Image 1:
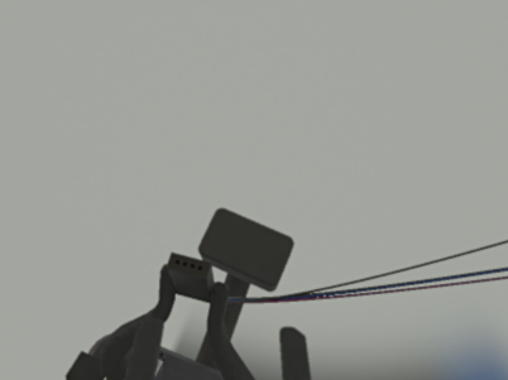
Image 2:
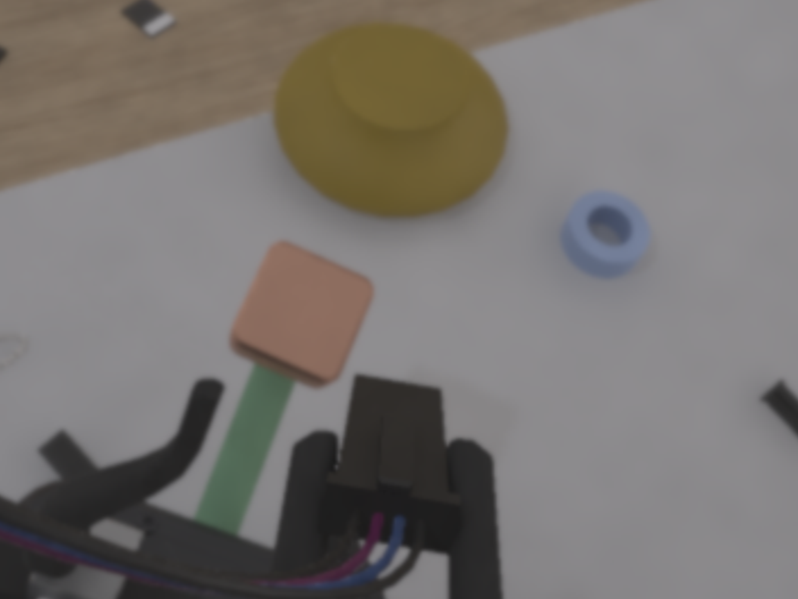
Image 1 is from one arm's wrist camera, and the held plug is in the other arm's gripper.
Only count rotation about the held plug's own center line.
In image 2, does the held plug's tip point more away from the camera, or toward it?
Away
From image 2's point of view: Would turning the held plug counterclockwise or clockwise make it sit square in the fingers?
Counterclockwise
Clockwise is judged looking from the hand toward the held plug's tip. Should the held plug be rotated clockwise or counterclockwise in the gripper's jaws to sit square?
Counterclockwise
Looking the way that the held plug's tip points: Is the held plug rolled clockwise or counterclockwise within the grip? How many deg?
7° clockwise
